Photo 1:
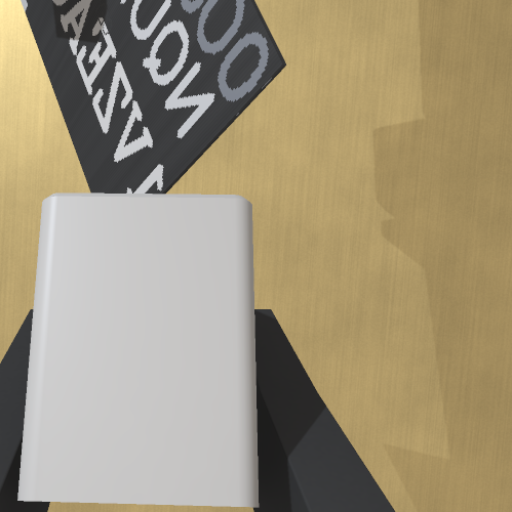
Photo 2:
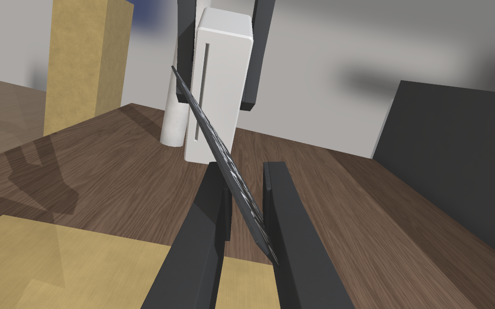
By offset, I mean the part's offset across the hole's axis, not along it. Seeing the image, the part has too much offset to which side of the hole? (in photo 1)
The left

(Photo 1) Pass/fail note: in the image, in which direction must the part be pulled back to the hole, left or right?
Right

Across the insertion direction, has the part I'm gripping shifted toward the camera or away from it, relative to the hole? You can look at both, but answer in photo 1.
It has shifted toward the camera.

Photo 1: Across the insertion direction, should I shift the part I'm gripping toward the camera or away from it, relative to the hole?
I should shift it away from the camera.

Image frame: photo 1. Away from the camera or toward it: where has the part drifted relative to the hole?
Toward it

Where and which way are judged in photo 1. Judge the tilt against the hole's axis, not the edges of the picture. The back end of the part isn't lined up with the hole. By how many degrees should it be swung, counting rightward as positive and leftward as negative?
+21.1°
